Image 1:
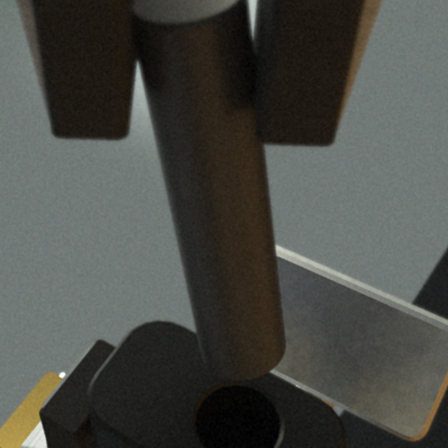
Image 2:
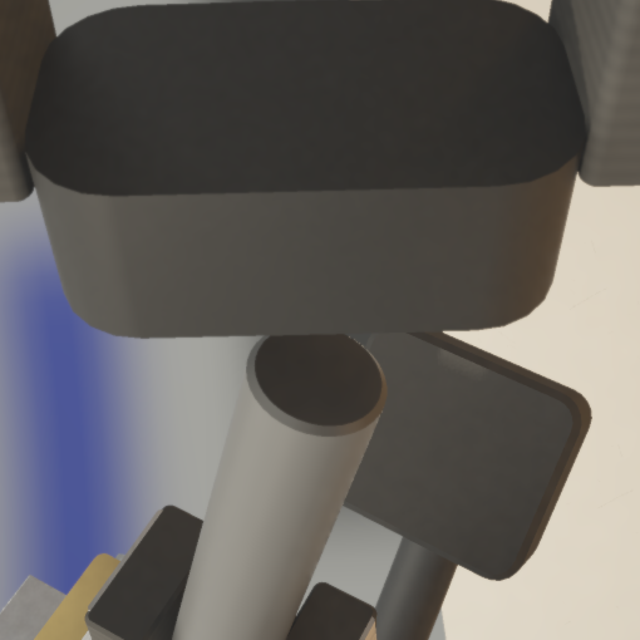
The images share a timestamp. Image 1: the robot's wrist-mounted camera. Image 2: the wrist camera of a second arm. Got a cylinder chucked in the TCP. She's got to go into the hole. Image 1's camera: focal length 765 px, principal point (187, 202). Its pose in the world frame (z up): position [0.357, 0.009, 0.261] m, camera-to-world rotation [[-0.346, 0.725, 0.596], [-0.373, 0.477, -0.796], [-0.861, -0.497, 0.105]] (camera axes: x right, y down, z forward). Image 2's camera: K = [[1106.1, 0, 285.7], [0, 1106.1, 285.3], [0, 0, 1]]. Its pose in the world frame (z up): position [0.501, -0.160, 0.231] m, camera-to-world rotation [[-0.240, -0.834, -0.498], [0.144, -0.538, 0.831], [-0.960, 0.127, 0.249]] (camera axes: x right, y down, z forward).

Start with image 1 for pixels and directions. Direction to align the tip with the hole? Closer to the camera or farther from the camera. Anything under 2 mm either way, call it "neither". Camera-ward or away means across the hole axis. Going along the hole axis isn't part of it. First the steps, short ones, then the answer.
Image 1: tip at (243, 348), hole at (238, 421)
Image 2: tip at (318, 373), hole at (352, 240)
Let g be the gap along the axis, d the offset away from image 1's camera, and s the offset to the right in image 1
s ≈ -0.8 mm
In image 1 it looks 11.1 mm out along the axis: 0.45 g + 0.89 d + 0.01 s = 11.1
In image 2 it looks 12.3 mm out along the axis: 0.7 g + 0.68 d + 0.22 s = 12.3
Solving: g = 11.2 mm, d = 6.8 mm
So: Closer
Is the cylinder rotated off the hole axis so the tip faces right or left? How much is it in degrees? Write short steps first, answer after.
Tip at (243, 348)
50 mm back along its center line: (197, 66)
If it were straight, that would be at (276, 103)
The difference has a component of 86.0 px left
At about 8.85 px/mm, that's 86.0 / 8.85 = 9.7 mm
Its tail end leans asin(9.7 / 50) = 11° that way, so its tip points right
So: Right, 11 degrees
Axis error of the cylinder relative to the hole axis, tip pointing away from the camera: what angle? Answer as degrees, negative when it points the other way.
-8
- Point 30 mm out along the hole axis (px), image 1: (253, 317)
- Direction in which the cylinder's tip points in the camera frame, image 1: [0.15, 0.78, 0.61]
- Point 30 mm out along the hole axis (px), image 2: (348, 434)
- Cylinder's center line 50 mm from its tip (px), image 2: (230, 631)
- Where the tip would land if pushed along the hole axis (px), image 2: (317, 292)
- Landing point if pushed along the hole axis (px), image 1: (238, 384)
